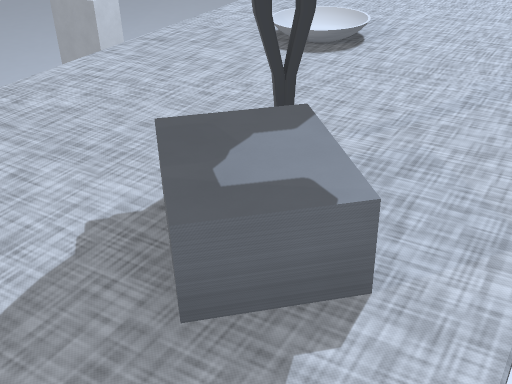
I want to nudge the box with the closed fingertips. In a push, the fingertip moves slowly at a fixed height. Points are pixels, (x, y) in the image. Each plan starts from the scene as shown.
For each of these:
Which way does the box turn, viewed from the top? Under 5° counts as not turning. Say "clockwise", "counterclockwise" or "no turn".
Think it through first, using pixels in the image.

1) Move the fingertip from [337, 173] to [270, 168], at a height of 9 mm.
Center of mass: [252, 197]
Looking along the push, its line passes 76 mm right of the center of mass.
Pushing on the right turns it counterclockwise.
Answer: counterclockwise

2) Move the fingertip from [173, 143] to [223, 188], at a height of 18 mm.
Center of mass: [252, 197]
Looking along the push, its line passes 1 mm right of the center of mass.
That leaves almost no lever to turn it.
Answer: no turn

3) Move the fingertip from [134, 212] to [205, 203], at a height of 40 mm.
Center of mass: [252, 197]
Looking along the push, its line passes 18 mm right of the center of mass.
Pushing on the right turns it counterclockwise.
Answer: counterclockwise

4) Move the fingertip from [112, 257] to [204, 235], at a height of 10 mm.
Center of mass: [252, 197]
Looking along the push, its line passes 1 mm left of the center of mass.
That leaves almost no lever to turn it.
Answer: no turn

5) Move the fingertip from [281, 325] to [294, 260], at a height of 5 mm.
Center of mass: [252, 197]
Looking along the push, its line passes 27 mm right of the center of mass.
Pushing on the right turns it counterclockwise.
Answer: counterclockwise

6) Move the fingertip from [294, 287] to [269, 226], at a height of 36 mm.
Center of mass: [252, 197]
The line of the push goes through the center of mass.
That leaves almost no lever to turn it.
Answer: no turn
